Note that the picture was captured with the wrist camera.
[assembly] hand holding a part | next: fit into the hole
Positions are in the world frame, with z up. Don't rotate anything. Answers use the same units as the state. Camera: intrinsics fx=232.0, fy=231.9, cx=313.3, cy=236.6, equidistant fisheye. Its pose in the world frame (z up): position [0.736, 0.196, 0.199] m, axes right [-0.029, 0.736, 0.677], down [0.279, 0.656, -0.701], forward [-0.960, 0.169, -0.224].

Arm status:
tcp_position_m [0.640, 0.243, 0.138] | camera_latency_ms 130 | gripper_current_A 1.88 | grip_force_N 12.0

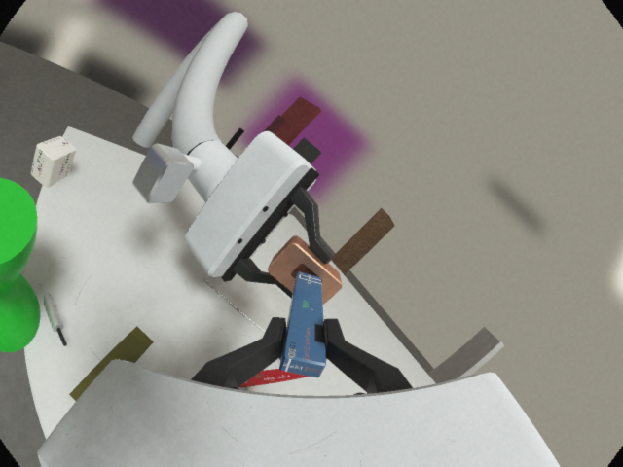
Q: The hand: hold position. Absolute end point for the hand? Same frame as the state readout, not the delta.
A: [0.640, 0.243, 0.138]
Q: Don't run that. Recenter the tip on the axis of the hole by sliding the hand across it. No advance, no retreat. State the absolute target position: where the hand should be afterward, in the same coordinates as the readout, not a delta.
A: [0.640, 0.241, 0.139]
